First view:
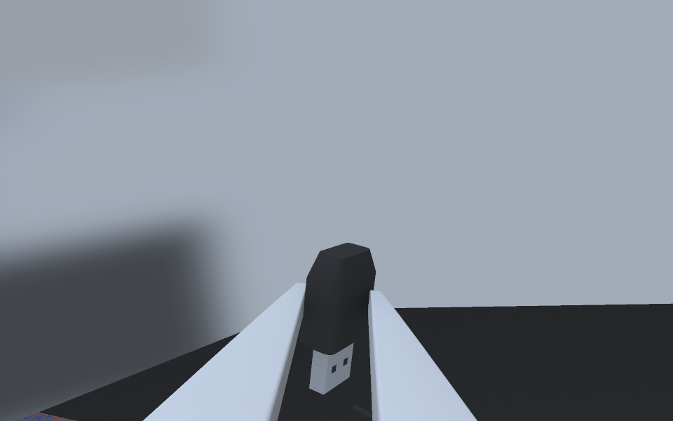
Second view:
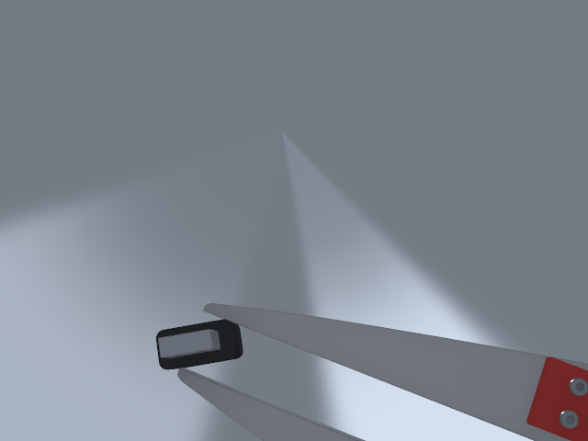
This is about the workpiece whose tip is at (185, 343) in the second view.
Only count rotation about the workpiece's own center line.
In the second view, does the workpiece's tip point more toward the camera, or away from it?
Toward

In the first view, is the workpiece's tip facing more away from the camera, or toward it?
Away

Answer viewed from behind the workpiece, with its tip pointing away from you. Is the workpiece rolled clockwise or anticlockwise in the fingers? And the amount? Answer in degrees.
Clockwise, 31°

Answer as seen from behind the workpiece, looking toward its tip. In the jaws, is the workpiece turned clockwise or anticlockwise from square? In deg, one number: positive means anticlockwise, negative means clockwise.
-31
